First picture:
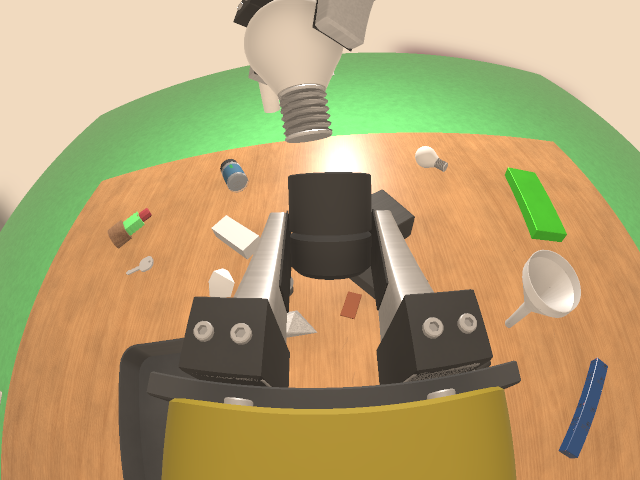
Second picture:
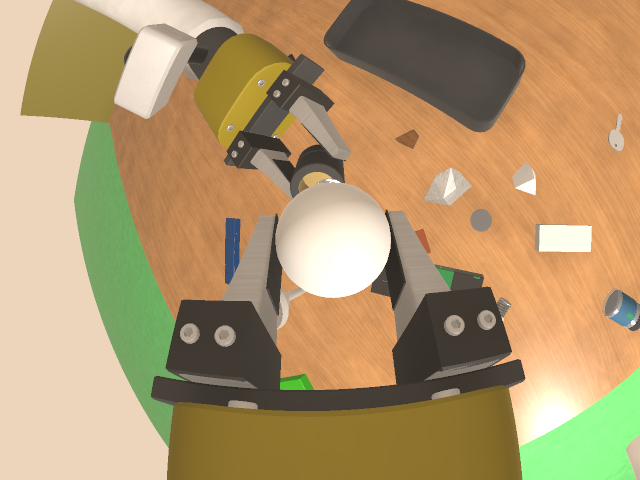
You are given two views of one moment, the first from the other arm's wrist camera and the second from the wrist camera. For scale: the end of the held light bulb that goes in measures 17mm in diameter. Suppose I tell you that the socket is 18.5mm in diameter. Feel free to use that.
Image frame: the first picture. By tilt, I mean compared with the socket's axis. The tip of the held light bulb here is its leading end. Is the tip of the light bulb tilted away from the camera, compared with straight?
Yes

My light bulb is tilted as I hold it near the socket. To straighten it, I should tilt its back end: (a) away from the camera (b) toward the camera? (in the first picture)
a

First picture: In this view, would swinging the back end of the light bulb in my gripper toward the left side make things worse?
Yes

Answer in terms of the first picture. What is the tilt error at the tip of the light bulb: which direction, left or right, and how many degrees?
Right, 7°

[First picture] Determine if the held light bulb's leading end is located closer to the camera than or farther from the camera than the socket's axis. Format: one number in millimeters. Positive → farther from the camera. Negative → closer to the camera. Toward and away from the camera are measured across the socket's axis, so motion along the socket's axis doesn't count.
2.4
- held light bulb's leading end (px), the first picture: [309, 138]
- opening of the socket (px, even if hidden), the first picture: [329, 174]
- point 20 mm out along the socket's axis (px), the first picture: [327, 116]
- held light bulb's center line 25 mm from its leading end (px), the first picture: [298, 72]
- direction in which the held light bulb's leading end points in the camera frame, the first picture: [0.15, 0.96, 0.22]
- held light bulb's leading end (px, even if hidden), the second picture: [329, 195]
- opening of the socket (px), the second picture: [317, 189]
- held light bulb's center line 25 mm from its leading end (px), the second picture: [331, 221]
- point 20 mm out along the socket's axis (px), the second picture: [314, 210]
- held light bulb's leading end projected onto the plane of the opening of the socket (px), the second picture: [329, 182]
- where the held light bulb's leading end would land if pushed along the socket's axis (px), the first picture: [310, 175]
